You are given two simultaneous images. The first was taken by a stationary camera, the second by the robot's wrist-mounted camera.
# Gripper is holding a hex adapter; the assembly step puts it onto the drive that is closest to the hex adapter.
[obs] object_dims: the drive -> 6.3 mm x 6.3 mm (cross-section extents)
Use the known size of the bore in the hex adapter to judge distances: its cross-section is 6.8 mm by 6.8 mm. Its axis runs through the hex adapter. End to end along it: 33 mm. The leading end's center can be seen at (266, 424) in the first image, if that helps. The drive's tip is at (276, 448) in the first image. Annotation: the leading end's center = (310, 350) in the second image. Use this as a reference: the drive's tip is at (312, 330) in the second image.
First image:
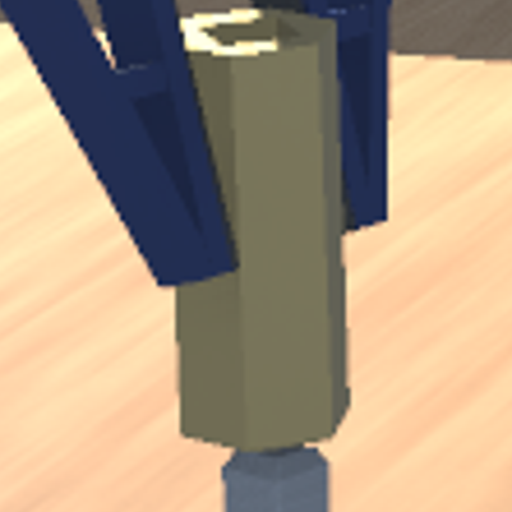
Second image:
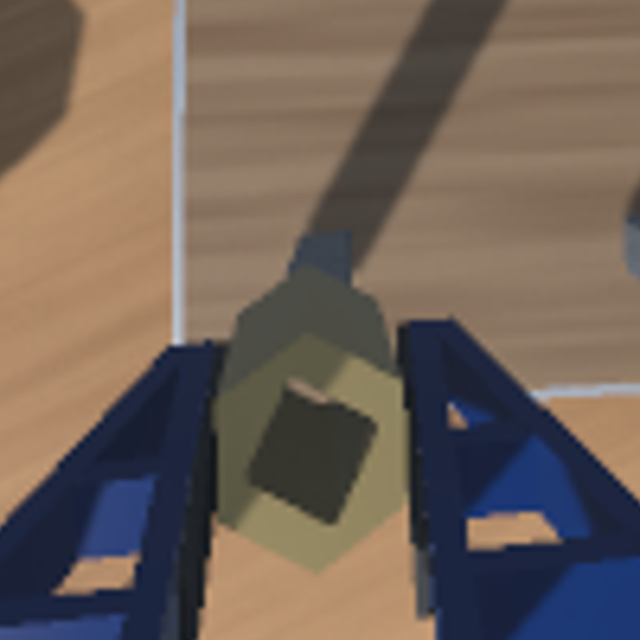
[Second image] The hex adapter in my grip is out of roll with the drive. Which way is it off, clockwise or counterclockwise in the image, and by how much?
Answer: Clockwise, by 28°.

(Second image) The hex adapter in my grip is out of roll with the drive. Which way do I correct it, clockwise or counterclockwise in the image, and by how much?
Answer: Counterclockwise, by 28°.

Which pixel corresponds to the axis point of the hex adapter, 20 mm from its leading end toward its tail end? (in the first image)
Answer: (256, 184)

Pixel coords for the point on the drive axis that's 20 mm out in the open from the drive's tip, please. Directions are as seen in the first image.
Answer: (273, 206)

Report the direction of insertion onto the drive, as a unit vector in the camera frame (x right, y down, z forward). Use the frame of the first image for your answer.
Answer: [-0.01, 0.98, 0.18]

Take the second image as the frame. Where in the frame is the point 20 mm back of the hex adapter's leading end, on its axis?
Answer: (311, 405)

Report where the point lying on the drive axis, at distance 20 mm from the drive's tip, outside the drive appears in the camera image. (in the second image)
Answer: (303, 381)

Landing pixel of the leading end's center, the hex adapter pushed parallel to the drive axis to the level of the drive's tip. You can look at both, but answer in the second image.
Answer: (311, 346)

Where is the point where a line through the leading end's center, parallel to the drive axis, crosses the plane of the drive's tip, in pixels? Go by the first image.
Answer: (266, 444)
